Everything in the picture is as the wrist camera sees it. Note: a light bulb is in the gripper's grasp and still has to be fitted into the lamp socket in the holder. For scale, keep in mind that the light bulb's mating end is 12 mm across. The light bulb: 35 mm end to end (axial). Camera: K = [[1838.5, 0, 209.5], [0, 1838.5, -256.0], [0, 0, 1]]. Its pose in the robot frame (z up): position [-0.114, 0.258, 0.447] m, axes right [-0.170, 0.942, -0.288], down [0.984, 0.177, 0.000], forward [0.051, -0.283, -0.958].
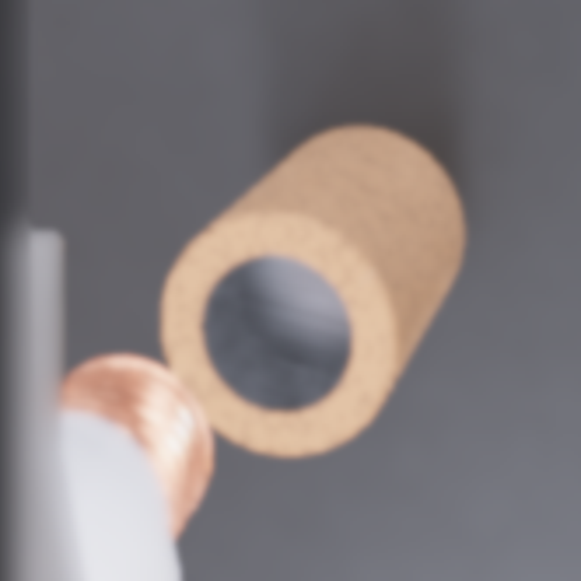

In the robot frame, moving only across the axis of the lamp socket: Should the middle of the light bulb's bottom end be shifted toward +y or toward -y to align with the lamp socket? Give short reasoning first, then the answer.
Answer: Move to the right ≈ 2.3 mm, along [-0.18, 0.98, 0.00]
Move toward the bottom of the picture ≈ 1.7 mm, along [0.98, 0.18, 0.00]
y: 2.3 × 0.98 + 1.7 × 0.18 = 2.6 mm
=> +y
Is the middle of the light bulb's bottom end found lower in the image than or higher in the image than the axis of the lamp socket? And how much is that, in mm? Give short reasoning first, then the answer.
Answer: Leading end at (130, 442), lamp socket at (276, 334)
Gap along the axis ≈ 30.0 mm
Pushed straight in, it lands at (249, 310)
Its miss has a component of 21.1 px toward the top of the picture
Scale that way ≈ 12.07 px/mm
Offset = 21.1 / 12.07 = 1.7 mm
=> higher, 1.7 mm
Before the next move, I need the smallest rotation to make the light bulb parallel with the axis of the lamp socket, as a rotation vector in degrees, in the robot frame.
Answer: [2, 1, 0]
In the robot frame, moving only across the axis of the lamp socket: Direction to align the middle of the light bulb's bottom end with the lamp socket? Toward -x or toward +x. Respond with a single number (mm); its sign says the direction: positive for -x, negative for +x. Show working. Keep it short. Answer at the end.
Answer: Move to the right ≈ 2.3 mm, along [-0.18, 0.98, 0.00]
Move toward the bottom of the picture ≈ 1.7 mm, along [0.98, 0.18, 0.00]
x: 2.3 × -0.18 + 1.7 × 0.98 = 1.3 mm
=> -1.3
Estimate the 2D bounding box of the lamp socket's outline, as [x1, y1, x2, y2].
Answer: [200, 255, 353, 413]
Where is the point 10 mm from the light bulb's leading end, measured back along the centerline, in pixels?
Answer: (83, 498)
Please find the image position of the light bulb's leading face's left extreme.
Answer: (49, 433)
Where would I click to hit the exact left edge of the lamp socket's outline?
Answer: (200, 326)
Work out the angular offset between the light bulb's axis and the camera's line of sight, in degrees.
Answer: 26 deg
